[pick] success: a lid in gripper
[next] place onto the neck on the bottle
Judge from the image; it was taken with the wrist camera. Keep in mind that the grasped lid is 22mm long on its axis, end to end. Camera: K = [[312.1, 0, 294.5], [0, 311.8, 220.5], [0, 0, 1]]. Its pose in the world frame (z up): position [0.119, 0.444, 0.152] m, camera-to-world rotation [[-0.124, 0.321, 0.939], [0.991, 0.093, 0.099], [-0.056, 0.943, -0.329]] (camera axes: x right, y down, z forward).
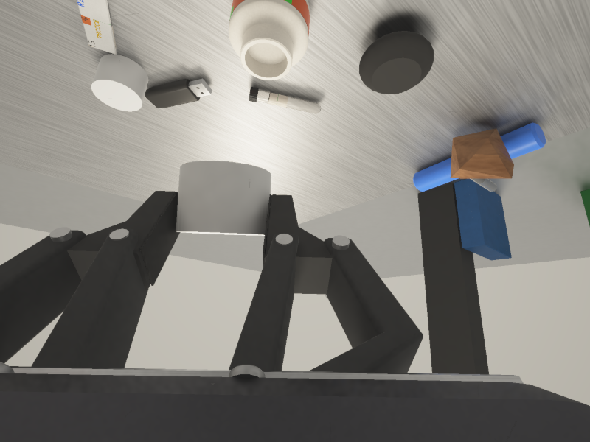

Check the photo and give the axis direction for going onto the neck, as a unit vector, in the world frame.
[0.00, 0.00, -1.00]
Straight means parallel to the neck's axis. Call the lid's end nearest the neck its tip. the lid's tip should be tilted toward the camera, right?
no
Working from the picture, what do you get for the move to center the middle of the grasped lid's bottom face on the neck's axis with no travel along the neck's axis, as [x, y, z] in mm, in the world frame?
[28.2, 8.0, 0.0]
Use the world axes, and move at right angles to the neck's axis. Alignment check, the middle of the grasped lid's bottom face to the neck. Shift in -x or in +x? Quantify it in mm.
+x, 28 mm
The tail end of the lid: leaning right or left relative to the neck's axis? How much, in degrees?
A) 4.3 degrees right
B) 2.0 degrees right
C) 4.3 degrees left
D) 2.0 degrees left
A
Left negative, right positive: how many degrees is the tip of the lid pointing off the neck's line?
-4.3°
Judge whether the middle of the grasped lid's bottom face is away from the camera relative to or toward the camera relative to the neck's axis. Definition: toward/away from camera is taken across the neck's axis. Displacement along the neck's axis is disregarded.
Toward
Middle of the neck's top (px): (266, 61)
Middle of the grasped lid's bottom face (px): (226, 171)
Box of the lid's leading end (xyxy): [179, 160, 271, 180]
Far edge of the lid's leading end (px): (227, 180)
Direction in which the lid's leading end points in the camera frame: [0.04, -1.00, 0.07]
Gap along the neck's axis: 82 mm
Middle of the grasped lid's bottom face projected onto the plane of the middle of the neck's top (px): (250, 7)
